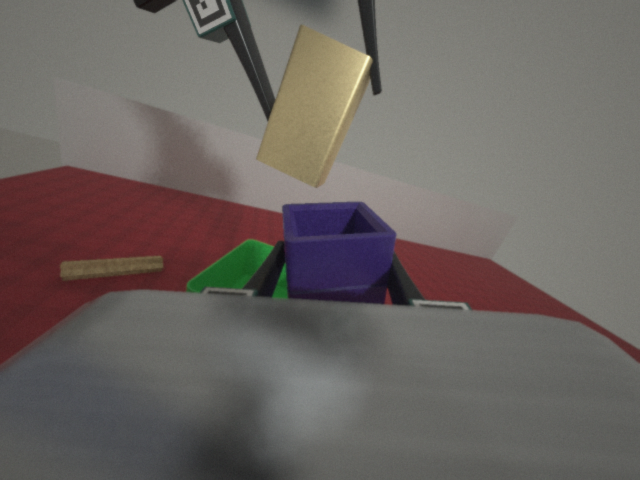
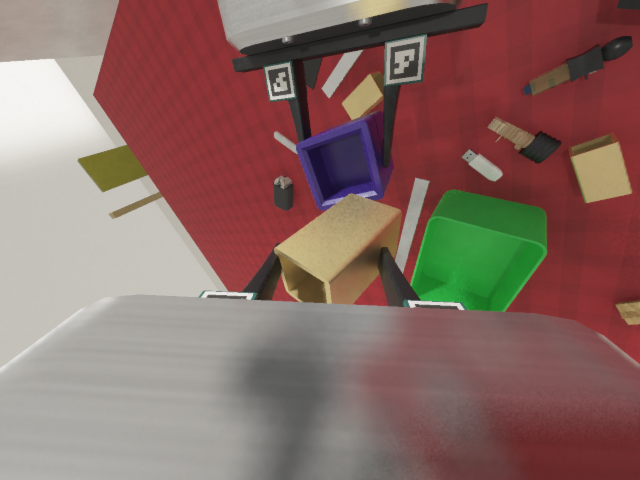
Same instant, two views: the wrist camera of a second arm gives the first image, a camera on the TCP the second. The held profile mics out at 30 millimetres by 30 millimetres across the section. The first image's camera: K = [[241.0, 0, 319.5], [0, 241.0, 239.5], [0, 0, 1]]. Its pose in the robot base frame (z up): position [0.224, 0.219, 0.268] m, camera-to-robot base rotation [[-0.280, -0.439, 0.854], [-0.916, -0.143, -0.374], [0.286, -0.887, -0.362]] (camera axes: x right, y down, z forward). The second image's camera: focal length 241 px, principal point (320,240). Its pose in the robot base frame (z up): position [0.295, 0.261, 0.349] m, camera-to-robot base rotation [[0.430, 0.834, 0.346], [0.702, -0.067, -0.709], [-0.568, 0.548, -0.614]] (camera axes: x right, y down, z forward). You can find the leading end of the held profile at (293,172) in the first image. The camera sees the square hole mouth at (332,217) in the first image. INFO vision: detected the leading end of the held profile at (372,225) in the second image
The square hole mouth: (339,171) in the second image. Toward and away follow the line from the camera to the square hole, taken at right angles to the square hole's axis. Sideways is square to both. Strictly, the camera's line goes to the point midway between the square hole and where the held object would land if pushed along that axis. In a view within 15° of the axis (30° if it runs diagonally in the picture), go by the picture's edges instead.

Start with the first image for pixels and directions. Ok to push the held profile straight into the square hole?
Not yet. Swing the held profile's tail end 23.3° left and 4.3° toward the camera, pivoting on its tip. Roll it 19.7° counterclockwise, as seen from its tail end. Shift the held profile 17.4 mm right and 26.7 mm toward the camera. Then push it straight in.
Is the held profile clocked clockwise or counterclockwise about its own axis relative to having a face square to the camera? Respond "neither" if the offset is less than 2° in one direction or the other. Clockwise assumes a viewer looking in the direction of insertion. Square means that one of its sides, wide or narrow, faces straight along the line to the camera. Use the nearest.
Clockwise
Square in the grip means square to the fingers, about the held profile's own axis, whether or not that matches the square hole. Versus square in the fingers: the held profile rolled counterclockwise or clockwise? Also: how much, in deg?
6.5° counterclockwise
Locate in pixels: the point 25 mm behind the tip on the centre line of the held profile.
(313,121)
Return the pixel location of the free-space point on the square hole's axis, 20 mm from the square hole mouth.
(334,168)
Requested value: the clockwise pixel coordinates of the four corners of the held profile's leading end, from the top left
(254,158), (275,159), (324,183), (316,188)
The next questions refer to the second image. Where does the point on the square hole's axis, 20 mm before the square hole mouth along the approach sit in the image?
(327,183)
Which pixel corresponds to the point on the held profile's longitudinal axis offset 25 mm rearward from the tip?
(343,251)
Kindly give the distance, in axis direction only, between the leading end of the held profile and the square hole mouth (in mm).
13.2
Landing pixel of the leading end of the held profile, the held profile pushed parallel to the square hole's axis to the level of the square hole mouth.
(376,214)
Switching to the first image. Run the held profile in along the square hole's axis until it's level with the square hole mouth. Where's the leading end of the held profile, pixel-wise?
(294,198)
